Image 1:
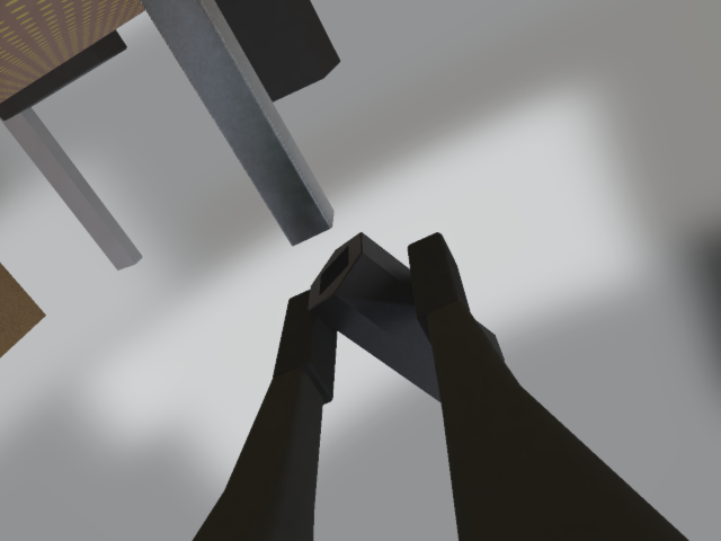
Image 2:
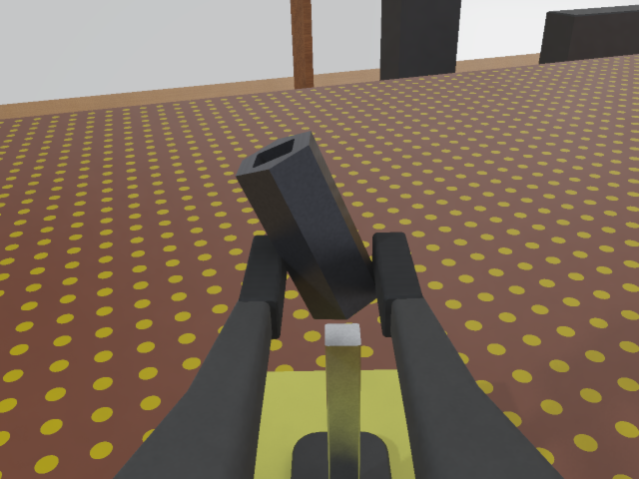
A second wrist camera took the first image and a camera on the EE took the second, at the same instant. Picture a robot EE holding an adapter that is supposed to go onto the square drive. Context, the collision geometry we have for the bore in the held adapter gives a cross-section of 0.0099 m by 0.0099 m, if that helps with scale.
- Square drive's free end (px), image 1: [313, 228]
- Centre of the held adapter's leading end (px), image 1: [334, 270]
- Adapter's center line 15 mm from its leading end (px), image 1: [385, 307]
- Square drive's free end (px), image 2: [342, 334]
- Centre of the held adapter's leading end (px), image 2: [346, 296]
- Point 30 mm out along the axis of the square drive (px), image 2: [341, 235]
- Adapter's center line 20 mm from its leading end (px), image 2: [314, 234]
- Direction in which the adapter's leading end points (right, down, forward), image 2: [0.41, 0.81, 0.41]
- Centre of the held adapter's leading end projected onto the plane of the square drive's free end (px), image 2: [346, 331]
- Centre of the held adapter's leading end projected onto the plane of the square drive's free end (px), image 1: [309, 227]
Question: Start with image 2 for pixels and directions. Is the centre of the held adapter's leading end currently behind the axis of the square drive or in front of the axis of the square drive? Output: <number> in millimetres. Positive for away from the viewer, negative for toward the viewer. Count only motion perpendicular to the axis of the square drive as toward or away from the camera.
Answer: 1.3
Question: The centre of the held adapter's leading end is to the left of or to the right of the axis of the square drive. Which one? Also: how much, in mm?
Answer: 1.1 mm right
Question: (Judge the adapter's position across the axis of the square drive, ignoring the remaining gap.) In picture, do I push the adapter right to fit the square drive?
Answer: No
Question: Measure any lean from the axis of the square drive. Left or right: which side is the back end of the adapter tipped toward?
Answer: Left
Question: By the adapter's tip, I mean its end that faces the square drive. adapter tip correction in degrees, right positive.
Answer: -23
